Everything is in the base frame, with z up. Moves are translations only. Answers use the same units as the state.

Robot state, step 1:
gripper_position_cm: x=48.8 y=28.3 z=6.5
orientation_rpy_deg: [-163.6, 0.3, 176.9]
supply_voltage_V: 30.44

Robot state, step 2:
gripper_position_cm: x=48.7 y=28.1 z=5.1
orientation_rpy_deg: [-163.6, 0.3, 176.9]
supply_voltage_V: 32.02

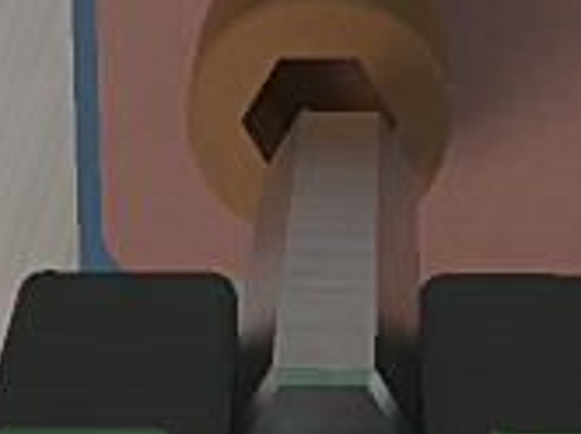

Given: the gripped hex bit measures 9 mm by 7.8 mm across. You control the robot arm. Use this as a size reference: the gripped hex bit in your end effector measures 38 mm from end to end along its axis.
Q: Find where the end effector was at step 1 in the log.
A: x=48.8 y=28.3 z=6.5
